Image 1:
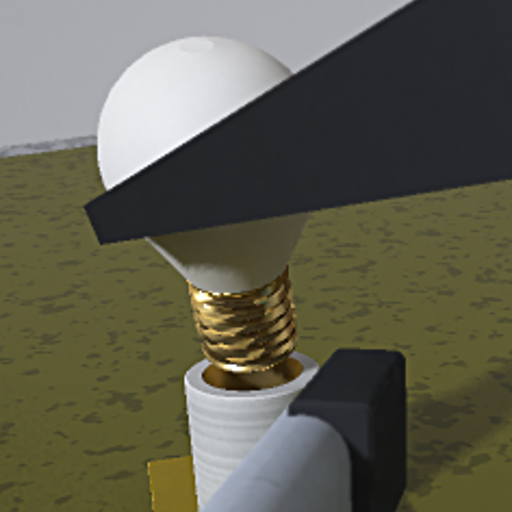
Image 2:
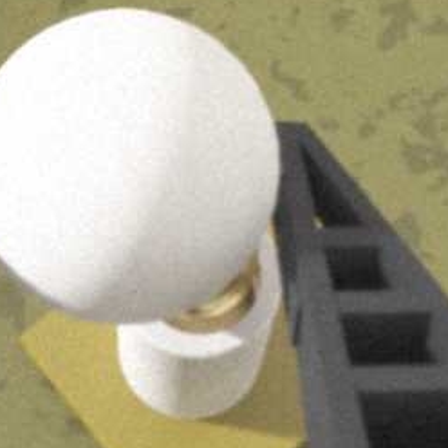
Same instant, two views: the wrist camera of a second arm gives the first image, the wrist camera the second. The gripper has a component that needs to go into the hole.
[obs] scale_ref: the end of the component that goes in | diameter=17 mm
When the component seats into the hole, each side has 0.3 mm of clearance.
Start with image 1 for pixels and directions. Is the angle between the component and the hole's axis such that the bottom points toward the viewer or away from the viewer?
away
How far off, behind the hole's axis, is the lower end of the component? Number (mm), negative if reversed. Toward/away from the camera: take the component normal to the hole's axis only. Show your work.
Image 1: bottom at (251, 344), hole at (252, 371)
Image 2: bottom at (201, 260), hole at (199, 273)
Let g be the gap along the axis, d the offset away from image 1's camera, and s the offset to the right in image 1
s ≈ 0.1 mm
In image 1 it looks 4.7 mm out along the axis: 0.93 g + 0.38 d = 4.7
In image 2 it looks 0.0 mm across the axis (right is positive): 0.73 d + 0.68 s = 0.0
Solving: g = 5.1 mm, d = -0.1 mm
Answer: -0.1
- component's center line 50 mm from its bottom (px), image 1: (201, 74)
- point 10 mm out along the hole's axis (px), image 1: (248, 318)
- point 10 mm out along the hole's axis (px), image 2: (203, 245)
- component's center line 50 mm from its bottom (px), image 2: (88, 120)
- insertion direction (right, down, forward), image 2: [-0.04, 0.59, 0.81]
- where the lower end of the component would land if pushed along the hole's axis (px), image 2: (199, 274)
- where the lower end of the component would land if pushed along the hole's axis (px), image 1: (253, 371)
